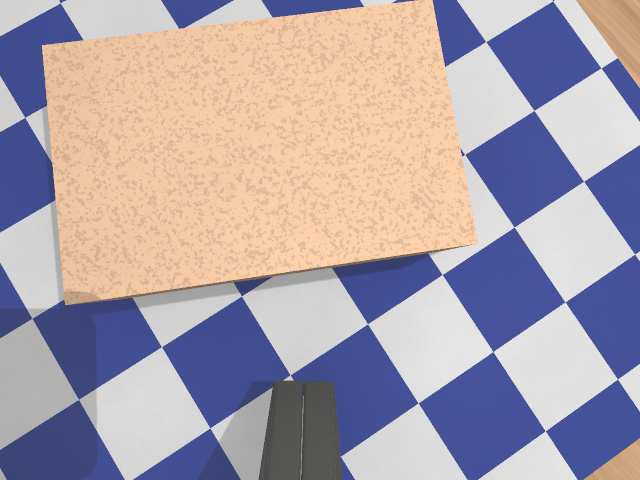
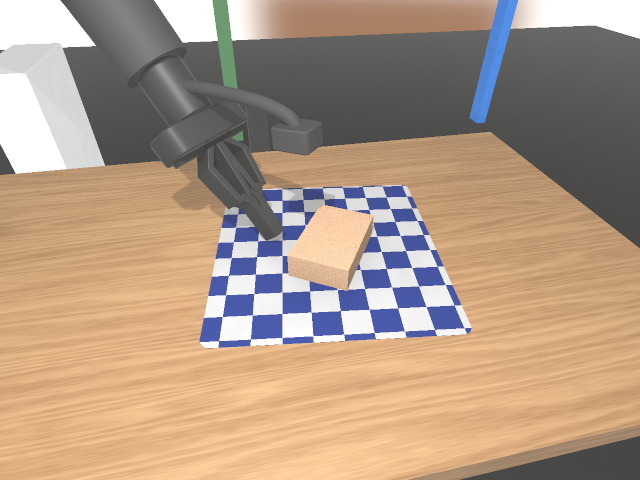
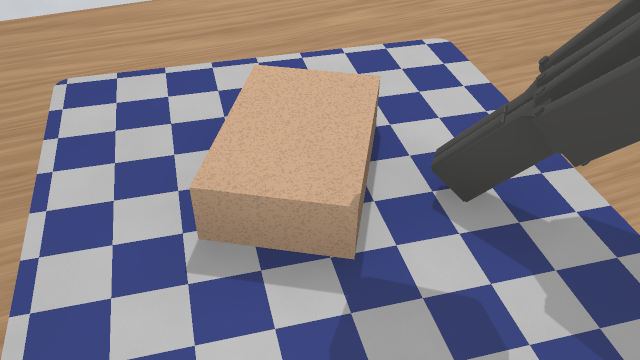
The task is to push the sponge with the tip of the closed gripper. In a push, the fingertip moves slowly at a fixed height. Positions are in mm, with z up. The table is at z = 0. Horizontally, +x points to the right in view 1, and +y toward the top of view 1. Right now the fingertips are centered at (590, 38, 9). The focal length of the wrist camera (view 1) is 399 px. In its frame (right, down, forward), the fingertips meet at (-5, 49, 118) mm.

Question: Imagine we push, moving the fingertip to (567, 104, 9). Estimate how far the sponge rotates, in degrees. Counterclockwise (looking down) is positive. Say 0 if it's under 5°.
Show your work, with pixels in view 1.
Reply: The push goes from (303, 406) to (229, 183).
In view 1, it goes mostly up.
The center of mass is at (264, 160). Projected to the push's height, it's at (266, 166).
The push's line passes left of the center of mass.
Pushing up, left of the center of mass, turns it clockwise.
Answer: -19
